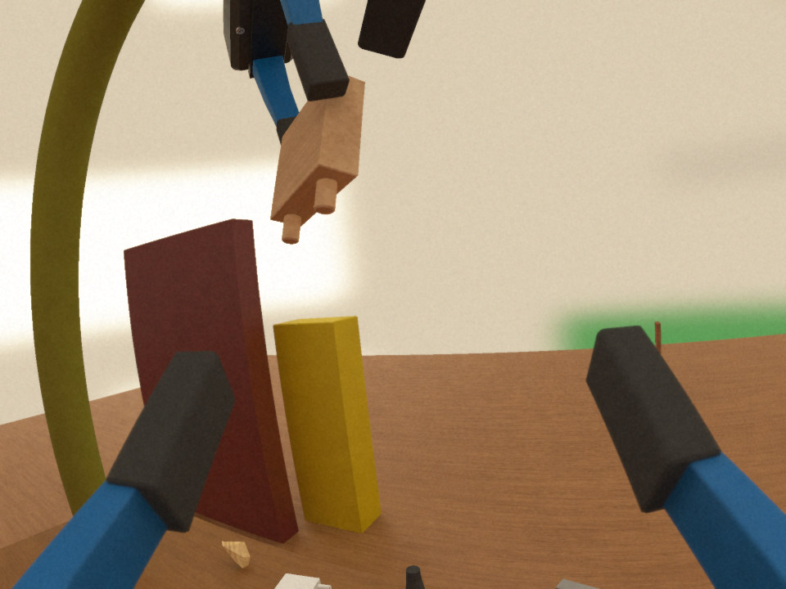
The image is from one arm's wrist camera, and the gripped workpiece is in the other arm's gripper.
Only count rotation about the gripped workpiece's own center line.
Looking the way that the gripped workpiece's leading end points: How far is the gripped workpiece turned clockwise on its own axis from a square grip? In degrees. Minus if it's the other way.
-16
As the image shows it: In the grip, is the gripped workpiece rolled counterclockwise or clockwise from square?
Clockwise
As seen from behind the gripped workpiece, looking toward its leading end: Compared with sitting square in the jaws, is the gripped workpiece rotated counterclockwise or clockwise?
Counterclockwise
